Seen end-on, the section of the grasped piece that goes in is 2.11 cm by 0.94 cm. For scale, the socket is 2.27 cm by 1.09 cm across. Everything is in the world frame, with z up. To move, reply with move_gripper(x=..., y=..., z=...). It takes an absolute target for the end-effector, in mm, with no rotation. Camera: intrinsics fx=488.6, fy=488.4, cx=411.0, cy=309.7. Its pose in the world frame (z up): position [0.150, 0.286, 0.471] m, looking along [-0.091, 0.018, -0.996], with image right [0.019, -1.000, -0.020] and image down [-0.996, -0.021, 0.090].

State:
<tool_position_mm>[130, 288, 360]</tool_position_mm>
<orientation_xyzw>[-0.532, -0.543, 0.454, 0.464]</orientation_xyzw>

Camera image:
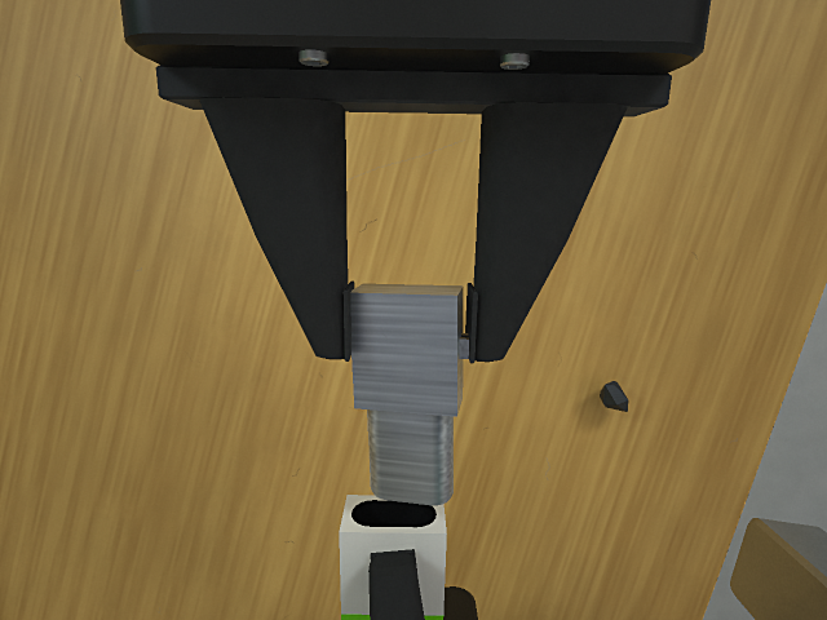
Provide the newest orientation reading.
[-0.532, -0.543, 0.454, 0.464]
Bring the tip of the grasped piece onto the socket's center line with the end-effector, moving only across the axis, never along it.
move_gripper(x=131, y=293, z=355)
